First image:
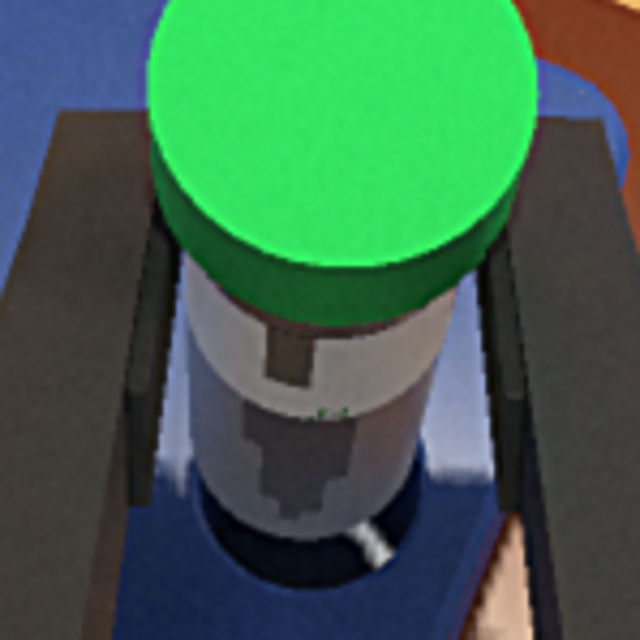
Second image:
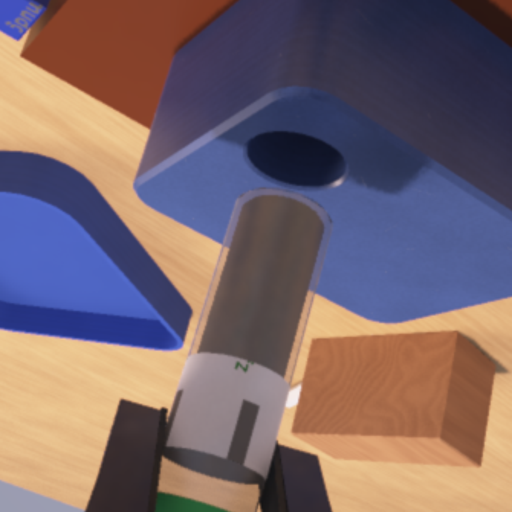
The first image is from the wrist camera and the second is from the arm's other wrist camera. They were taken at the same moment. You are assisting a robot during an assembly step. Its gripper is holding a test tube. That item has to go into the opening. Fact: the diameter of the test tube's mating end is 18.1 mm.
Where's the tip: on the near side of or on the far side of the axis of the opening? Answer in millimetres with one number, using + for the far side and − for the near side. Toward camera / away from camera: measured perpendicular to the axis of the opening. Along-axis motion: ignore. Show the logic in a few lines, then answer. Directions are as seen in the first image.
The first image: tip at x=303, y=426, opening at x=309, y=474
The second image: tip at x=285, y=211, opening at x=295, y=162
Let g be the gap along the axis, d the offset away from the first image's camera, and s the offset to the right in the first image
s ≈ -0.5 mm
In the first image it looks 3.7 mm out along the axis: 0.27 g + 0.96 d = 3.7
In the second image it looks 9.0 mm out along the axis: 0.86 g + 0.51 d - 0.07 s = 9.0
Solving: g = 9.8 mm, d = 1.1 mm
Final answer: 1.1
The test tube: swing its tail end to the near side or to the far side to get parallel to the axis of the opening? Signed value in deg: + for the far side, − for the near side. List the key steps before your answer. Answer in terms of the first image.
If it were straight, the test tube would be seen about 17° from end-on
It's seen about 17° from end-on
Its tail end leans 17 - 17 = 0°
Final answer: 0
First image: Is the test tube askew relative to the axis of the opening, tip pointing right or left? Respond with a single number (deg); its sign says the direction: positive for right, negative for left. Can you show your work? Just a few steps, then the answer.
Tip at x=303, y=426
50 mm back along its center line: x=330, y=187
If it were straight, that would be at x=302, y=185
The difference has a component of 27.9 px right
At about 16.3 px/mm, that's 27.9 / 16.3 = 1.7 mm
Its tail end leans asin(1.7 / 50) = 2° that way, so its tip points left
Final answer: -2
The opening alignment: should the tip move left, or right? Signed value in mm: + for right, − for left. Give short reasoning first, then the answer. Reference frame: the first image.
Tip at x=303, y=426, opening at x=309, y=474
Gap along the axis ≈ 9.7 mm
Pushed straight in, it lands at x=303, y=461
Its miss has a component of 6.2 px left
Scale that way ≈ 12.04 px/mm
Offset = 6.2 / 12.04 = 0.5 mm
Final answer: 0.5
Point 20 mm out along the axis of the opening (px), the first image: x=309, y=401
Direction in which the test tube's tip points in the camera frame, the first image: [-0.03, 0.51, 0.86]
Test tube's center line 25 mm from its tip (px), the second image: x=249, y=336
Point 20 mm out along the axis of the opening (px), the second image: x=271, y=258
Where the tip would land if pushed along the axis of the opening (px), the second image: x=296, y=166
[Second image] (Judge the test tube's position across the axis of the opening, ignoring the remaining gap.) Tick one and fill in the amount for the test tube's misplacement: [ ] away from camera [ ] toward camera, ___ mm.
Away from camera, 1.2 mm
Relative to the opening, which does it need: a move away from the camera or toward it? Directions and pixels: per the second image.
toward
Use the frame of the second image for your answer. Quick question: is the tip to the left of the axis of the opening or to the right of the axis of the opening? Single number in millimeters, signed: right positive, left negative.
0.4
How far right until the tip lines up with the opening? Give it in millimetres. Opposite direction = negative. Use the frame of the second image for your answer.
-0.4
